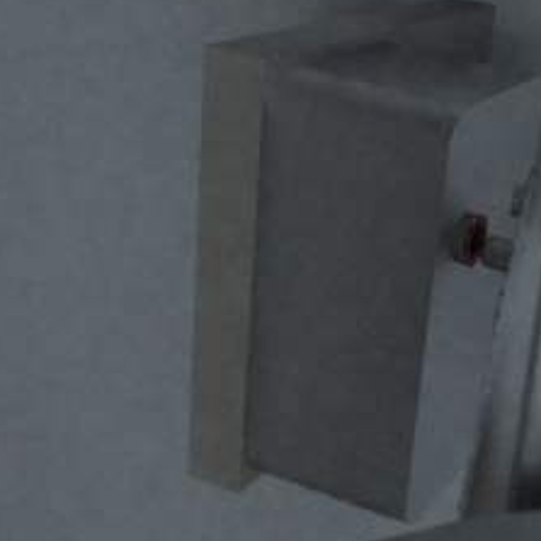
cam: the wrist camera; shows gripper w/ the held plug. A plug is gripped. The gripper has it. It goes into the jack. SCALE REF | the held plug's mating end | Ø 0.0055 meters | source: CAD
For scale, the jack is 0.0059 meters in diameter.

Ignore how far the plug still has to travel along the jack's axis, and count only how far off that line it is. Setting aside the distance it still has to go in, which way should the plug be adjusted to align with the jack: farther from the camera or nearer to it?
Nearer
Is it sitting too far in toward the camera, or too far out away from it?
Too far out away from it
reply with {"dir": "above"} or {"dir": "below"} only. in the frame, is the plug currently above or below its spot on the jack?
{"dir": "below"}
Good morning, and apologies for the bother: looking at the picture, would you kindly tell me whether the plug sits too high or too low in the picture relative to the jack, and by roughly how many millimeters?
Too low, by 1 mm
